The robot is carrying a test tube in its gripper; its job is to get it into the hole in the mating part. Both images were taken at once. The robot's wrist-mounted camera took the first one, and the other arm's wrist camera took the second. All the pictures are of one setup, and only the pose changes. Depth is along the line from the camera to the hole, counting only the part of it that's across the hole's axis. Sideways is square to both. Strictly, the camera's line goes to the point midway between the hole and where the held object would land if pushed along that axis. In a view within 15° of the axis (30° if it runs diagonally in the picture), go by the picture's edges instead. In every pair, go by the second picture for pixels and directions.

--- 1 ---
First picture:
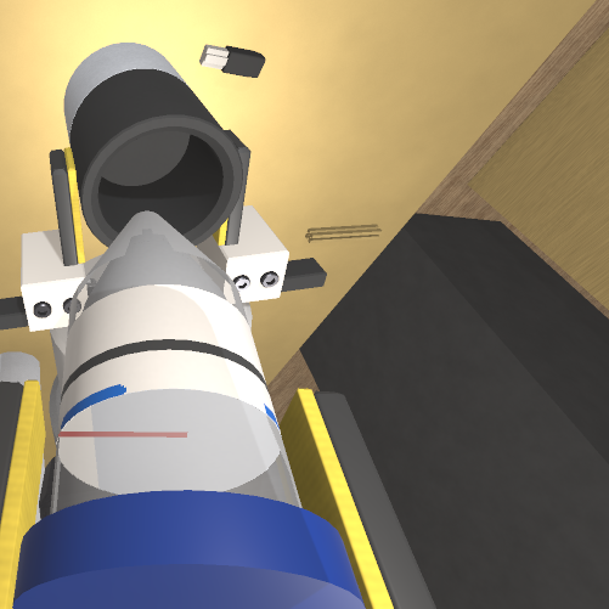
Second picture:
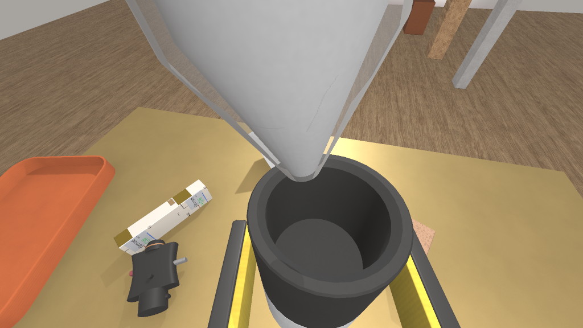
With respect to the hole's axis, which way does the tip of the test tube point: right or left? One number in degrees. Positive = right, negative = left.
9
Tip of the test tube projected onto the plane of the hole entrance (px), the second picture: (300, 202)
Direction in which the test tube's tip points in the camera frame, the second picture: [0.15, 0.70, 0.70]

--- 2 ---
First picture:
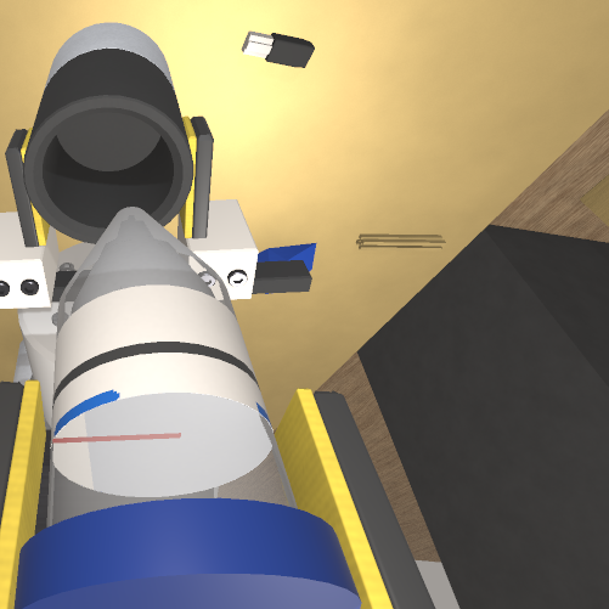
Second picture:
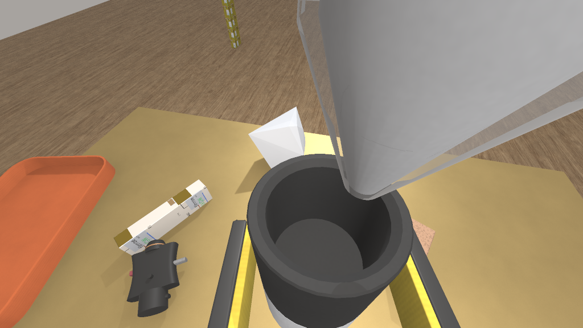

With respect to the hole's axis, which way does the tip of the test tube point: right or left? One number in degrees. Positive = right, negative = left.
-3

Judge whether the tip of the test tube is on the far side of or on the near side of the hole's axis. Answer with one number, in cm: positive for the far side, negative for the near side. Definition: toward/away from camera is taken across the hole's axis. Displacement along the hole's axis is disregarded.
-0.12
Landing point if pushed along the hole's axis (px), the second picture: (350, 217)
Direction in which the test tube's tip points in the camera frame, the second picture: [-0.05, 0.69, 0.72]

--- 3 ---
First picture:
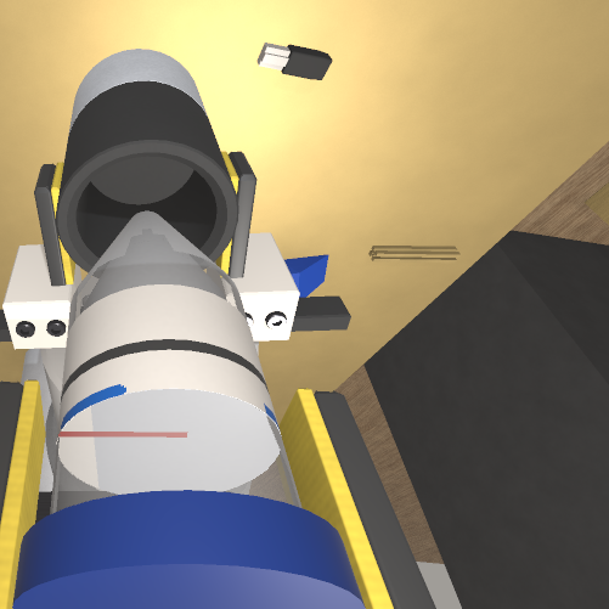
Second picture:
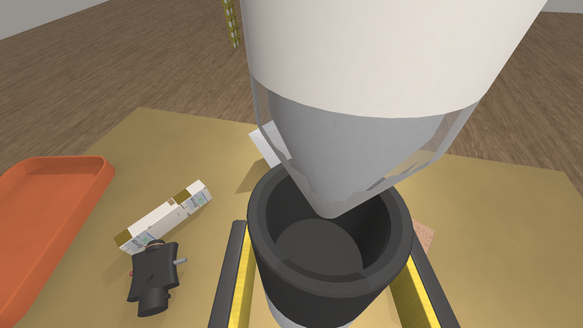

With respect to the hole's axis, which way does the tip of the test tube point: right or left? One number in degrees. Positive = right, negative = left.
0

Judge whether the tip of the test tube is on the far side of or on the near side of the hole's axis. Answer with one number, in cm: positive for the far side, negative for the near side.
0.00
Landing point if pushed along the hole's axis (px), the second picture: (327, 205)
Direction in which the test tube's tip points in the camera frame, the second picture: [0.00, 0.72, 0.70]
